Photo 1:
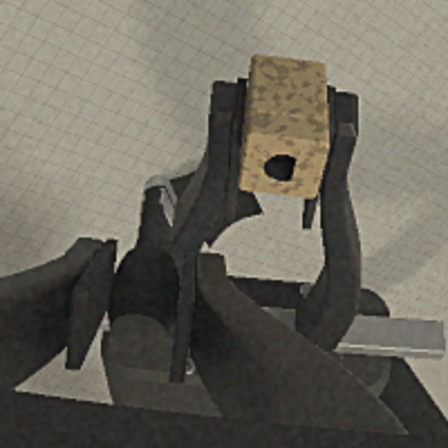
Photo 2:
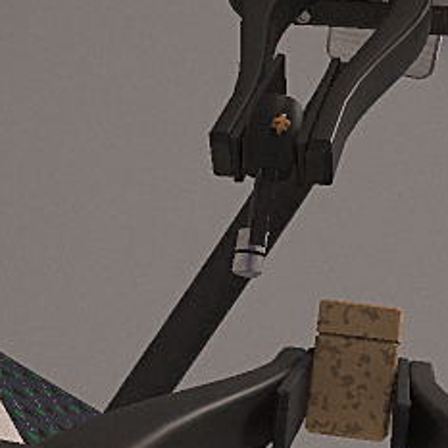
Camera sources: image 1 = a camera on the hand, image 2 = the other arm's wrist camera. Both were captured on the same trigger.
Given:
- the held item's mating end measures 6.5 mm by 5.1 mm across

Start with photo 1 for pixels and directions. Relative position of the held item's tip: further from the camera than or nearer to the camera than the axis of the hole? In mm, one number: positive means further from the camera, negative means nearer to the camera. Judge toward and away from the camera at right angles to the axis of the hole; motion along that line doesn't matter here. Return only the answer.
4.5
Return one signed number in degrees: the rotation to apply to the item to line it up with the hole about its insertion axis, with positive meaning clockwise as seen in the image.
23
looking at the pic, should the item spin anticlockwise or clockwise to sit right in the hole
clockwise
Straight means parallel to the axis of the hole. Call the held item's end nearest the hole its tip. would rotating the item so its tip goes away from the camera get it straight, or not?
no
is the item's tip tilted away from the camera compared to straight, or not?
yes
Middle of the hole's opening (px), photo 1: (282, 168)
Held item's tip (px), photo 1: (162, 187)
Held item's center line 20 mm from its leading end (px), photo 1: (149, 266)
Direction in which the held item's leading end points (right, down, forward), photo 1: [0.10, -0.65, 0.75]
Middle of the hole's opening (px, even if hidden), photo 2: (363, 307)
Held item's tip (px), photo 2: (249, 274)
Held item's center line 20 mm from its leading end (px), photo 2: (266, 172)
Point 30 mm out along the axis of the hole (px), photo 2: (382, 153)
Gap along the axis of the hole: 3.1 mm
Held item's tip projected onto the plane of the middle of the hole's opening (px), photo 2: (246, 290)
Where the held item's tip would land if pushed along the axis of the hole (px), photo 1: (164, 175)
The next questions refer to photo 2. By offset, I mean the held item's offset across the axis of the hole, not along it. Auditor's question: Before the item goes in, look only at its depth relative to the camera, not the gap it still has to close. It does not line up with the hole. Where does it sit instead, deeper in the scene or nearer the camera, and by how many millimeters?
Nearer the camera, 1.7 mm
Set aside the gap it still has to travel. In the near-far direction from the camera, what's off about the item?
It's too near the camera.
